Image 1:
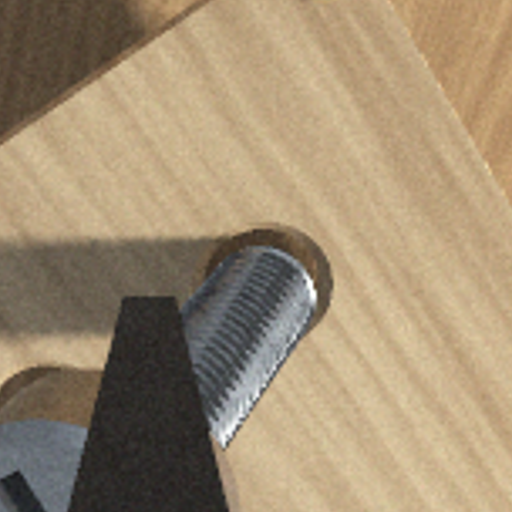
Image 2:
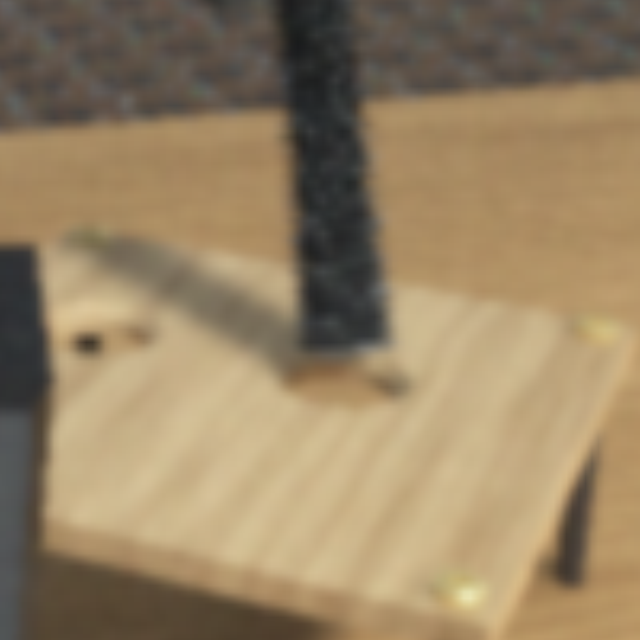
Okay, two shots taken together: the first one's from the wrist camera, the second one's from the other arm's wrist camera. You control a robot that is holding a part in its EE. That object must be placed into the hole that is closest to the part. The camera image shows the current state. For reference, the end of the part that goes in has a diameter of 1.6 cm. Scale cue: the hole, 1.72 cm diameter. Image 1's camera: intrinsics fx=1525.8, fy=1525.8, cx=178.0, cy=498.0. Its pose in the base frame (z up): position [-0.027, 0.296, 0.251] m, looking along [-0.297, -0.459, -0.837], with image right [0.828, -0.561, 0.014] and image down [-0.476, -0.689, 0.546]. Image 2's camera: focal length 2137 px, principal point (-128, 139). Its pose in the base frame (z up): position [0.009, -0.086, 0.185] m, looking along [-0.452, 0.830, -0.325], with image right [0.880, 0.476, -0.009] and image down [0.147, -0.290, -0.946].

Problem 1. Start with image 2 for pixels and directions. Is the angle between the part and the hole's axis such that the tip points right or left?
Right
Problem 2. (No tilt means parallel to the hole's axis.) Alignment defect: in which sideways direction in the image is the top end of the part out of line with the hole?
Left
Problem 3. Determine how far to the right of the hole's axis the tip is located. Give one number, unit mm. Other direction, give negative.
0.8
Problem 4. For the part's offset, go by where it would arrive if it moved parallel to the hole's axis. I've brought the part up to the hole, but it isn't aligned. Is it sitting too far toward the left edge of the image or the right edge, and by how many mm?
The right edge, 0.8 mm
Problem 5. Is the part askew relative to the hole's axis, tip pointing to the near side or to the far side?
Near side
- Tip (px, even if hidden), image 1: (265, 295)
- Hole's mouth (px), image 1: (261, 288)
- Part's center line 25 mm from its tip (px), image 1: (213, 361)
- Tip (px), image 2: (348, 350)
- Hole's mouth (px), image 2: (340, 377)
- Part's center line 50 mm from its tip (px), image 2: (314, 21)
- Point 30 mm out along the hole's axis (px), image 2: (353, 191)
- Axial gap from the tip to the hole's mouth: 4.3 mm
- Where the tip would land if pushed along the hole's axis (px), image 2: (346, 376)
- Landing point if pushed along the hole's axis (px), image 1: (263, 282)
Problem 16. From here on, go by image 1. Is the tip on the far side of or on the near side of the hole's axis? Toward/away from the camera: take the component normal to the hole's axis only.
Near side
